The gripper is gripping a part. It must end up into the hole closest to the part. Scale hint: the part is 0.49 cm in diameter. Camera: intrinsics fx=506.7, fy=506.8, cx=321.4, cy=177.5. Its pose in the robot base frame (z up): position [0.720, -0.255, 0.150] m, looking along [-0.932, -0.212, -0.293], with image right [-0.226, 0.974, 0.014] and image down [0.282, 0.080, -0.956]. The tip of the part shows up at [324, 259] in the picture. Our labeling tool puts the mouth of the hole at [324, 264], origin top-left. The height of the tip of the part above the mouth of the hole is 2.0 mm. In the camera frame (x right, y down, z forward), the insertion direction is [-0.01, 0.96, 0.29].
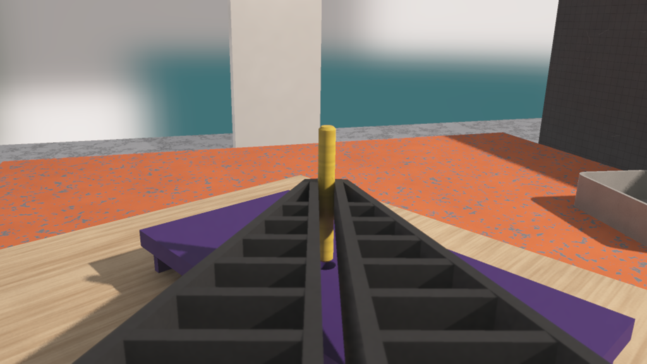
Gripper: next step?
Move the part 0.6 mm away from the viewer. Then push it straight in.
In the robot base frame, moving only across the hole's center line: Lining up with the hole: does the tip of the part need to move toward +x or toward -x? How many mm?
0.6 mm -x
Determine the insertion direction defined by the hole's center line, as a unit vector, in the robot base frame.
[0.00, 0.00, -1.00]
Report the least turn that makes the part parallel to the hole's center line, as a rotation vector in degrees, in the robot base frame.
[0, 0, 0]
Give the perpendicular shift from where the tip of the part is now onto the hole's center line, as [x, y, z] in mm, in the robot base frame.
[-0.6, -0.1, 0.0]
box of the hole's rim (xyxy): [314, 260, 335, 269]
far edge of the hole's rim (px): [324, 260]
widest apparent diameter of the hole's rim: 21 px
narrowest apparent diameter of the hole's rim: 9 px
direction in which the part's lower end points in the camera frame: [-0.01, 0.96, 0.29]
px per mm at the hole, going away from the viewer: 1.5
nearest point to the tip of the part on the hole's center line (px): [324, 258]
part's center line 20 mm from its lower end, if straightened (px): [326, 197]
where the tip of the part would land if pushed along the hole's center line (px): [324, 265]
